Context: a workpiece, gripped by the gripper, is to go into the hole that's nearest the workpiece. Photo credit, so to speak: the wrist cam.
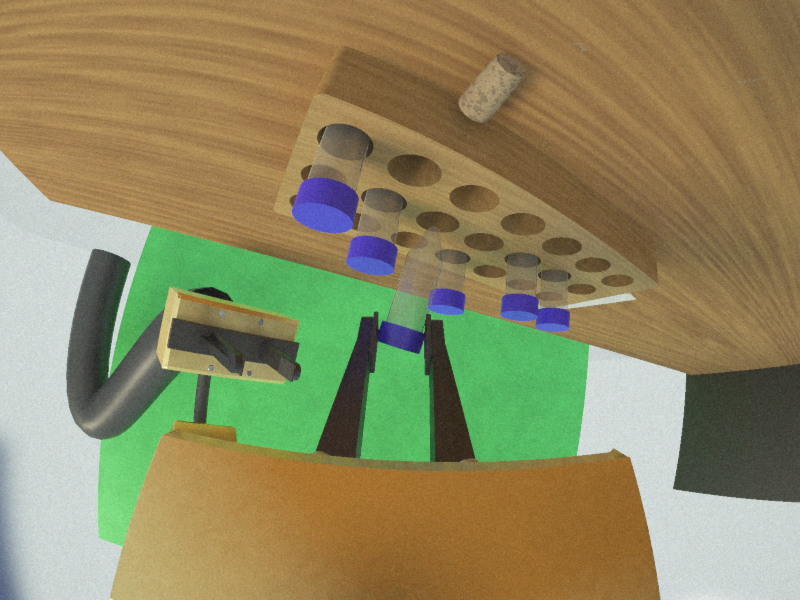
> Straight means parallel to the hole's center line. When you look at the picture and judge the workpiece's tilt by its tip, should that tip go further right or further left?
The tip should go further left.

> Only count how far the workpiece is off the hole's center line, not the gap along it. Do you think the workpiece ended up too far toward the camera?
Yes

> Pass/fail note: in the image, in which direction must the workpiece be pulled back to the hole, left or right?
Right

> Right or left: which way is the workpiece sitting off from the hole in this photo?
left

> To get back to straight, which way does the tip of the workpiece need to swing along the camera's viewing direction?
Away from the camera
